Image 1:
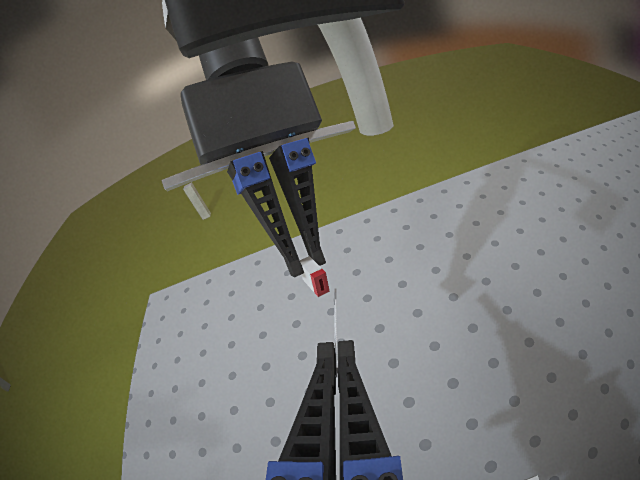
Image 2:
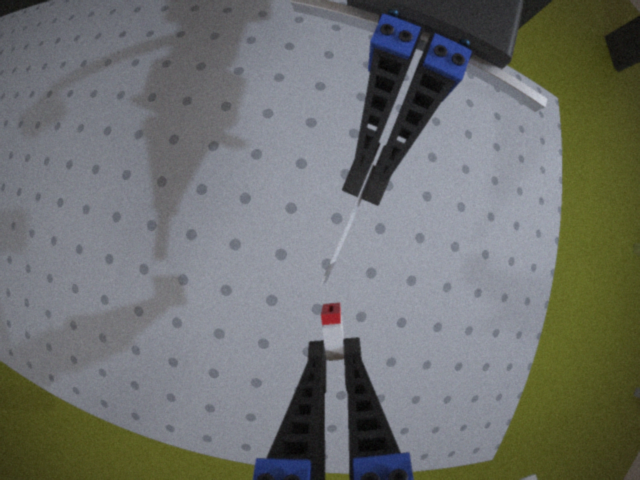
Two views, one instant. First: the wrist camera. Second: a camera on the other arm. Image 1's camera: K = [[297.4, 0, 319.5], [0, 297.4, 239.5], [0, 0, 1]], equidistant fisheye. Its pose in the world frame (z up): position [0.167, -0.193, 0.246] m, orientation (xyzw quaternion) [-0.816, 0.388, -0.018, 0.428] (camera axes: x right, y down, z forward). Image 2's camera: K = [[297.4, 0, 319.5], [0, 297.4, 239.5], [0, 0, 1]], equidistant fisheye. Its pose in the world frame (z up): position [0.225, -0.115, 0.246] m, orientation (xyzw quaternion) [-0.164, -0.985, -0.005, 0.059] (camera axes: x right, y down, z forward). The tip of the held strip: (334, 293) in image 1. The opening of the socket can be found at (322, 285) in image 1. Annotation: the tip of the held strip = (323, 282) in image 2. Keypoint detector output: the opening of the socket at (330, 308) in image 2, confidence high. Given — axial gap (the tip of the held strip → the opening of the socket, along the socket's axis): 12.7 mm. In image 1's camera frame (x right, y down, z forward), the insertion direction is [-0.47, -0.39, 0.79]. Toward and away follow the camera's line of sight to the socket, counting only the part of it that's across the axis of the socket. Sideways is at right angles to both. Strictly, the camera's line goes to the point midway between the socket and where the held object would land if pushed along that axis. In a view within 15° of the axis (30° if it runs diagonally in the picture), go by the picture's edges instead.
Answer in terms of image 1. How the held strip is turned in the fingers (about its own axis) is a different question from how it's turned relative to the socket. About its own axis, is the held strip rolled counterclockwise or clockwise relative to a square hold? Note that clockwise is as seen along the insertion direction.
clockwise
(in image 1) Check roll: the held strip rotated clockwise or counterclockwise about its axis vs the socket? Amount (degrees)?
12° clockwise
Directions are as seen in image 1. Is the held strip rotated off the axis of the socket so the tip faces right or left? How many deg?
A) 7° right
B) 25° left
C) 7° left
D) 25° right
D
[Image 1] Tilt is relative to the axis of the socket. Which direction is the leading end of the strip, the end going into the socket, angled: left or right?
right
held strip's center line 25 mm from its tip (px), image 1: (335, 324)
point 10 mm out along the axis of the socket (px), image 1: (330, 293)
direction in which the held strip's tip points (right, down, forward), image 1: [0.03, -0.48, 0.88]
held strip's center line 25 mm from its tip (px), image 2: (345, 231)
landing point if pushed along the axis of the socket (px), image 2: (326, 309)
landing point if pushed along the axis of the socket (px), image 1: (324, 282)
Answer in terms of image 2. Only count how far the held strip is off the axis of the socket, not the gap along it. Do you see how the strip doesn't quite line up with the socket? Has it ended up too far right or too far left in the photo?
It's ended up too far left.
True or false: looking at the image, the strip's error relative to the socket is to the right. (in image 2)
False
